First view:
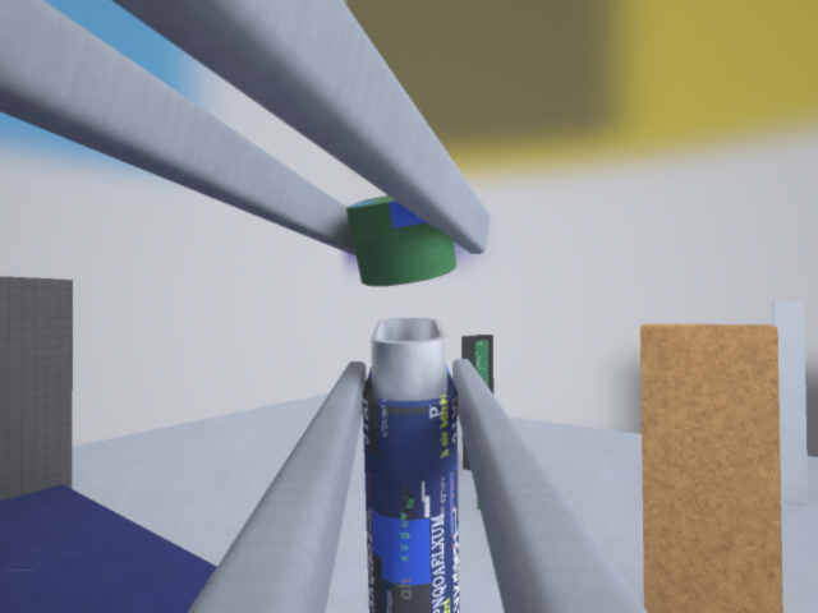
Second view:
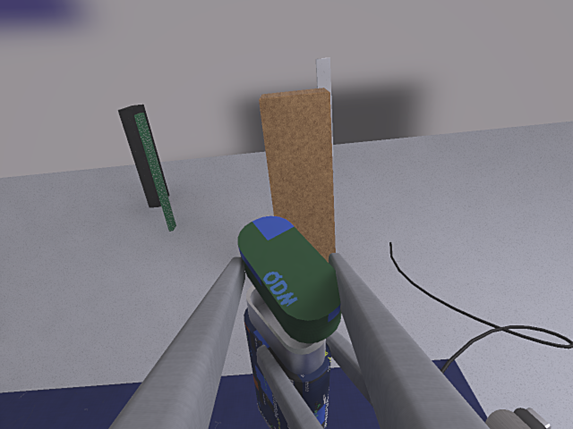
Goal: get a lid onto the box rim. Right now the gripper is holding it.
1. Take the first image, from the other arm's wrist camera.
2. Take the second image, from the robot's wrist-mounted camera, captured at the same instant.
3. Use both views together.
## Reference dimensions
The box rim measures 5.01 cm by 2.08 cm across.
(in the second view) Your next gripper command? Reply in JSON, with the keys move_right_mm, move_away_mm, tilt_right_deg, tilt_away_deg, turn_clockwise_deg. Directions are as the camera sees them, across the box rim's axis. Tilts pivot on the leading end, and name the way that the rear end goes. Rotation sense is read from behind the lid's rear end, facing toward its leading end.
{"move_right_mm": -3.5, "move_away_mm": 3.3, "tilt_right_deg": 2, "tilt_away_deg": 13, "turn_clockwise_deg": -3}
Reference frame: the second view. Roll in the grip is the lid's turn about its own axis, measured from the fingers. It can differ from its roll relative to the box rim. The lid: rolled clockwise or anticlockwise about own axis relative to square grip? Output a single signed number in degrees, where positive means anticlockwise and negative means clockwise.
31
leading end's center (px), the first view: (410, 262)
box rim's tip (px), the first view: (408, 327)
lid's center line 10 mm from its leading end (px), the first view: (404, 229)
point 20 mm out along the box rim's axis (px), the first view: (406, 263)
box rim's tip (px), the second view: (283, 312)
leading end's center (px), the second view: (289, 287)
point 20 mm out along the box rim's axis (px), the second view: (281, 282)
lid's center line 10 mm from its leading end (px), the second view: (288, 274)
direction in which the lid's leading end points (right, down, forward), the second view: [0.06, 0.70, 0.71]
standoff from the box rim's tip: 20.2 mm
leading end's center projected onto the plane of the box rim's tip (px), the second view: (290, 317)
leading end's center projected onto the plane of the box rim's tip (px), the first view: (412, 330)
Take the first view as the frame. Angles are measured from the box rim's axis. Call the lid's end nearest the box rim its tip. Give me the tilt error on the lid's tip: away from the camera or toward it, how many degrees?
Away from the camera, 10°
